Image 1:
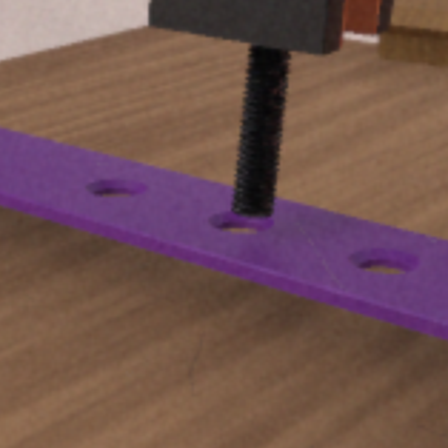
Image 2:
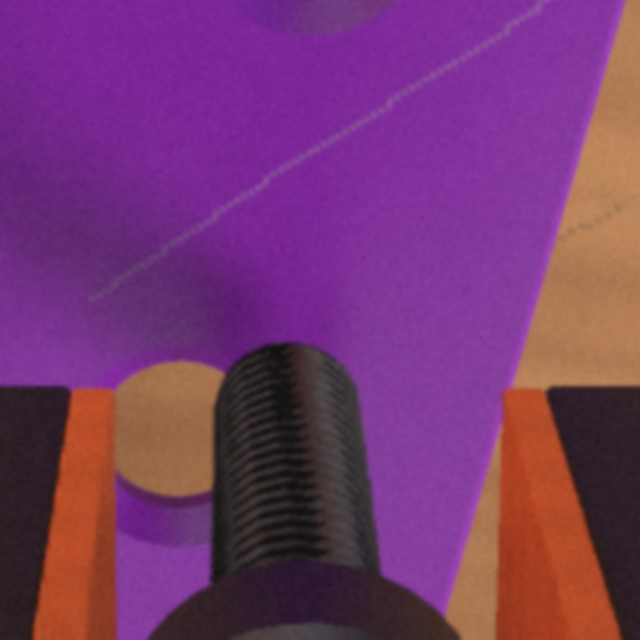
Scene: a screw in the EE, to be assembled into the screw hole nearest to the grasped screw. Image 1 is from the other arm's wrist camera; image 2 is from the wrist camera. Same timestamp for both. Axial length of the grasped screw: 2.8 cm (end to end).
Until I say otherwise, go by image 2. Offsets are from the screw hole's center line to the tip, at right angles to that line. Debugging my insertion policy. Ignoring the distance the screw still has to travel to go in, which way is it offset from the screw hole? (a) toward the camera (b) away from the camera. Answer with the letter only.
a
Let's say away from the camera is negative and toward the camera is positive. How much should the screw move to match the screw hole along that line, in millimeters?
-3.2 mm
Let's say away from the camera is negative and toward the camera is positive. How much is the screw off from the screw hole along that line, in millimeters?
+3.2 mm
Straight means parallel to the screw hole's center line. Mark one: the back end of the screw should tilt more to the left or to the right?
right
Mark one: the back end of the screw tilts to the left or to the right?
left
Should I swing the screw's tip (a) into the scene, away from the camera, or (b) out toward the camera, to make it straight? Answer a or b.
b
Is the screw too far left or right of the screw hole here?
right
